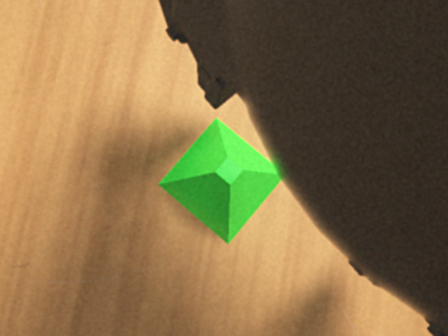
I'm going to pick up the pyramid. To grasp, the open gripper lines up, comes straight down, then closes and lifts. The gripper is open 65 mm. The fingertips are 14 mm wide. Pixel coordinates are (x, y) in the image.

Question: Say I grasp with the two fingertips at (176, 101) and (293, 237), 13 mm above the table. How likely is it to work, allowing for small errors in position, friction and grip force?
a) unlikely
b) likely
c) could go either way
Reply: c
